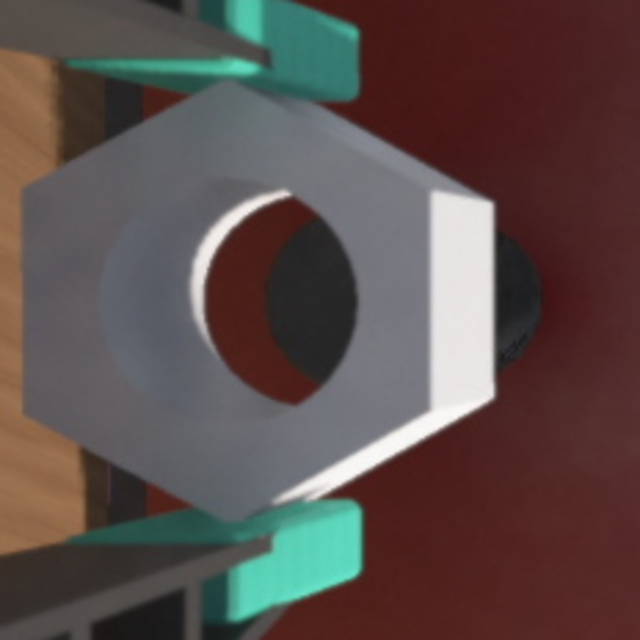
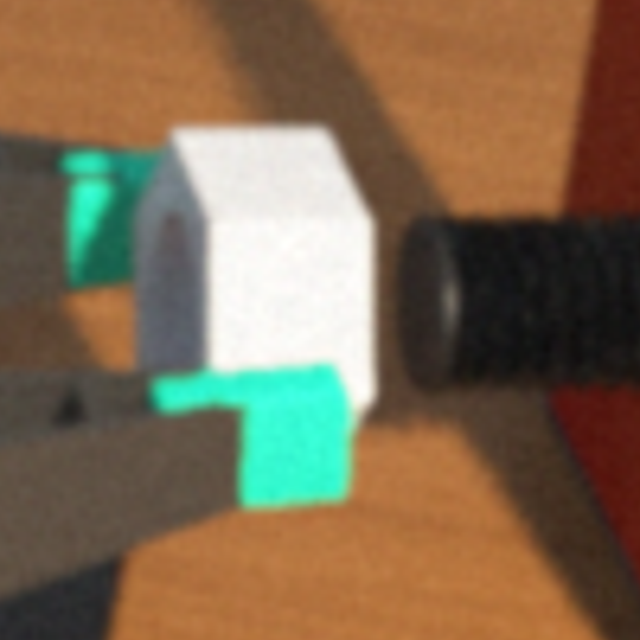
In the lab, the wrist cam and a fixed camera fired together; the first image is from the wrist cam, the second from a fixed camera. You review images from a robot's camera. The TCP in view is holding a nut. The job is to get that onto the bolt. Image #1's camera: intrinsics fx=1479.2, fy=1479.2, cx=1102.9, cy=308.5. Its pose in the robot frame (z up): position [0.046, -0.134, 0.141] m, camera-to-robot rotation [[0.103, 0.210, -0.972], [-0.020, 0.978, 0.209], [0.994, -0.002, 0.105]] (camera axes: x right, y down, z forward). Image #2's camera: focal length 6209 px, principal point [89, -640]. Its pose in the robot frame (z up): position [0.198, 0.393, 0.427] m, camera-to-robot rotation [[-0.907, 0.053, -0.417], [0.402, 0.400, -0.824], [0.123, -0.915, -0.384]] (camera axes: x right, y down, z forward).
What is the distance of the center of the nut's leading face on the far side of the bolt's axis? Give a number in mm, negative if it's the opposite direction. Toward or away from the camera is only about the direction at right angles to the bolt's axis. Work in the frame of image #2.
0.1
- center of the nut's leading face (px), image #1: [316, 300]
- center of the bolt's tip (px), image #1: [360, 300]
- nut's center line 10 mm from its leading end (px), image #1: [268, 301]
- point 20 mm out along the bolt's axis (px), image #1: [270, 300]
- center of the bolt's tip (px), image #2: [417, 303]
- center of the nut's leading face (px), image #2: [326, 304]
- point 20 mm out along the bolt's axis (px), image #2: [238, 304]
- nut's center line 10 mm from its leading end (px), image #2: [236, 305]
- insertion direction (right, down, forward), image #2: [0.97, 0.03, 0.24]
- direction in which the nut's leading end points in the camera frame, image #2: [0.97, 0.03, 0.25]
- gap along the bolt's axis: 10.2 mm
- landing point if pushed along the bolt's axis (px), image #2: [417, 304]
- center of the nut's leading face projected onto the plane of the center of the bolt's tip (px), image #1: [359, 300]
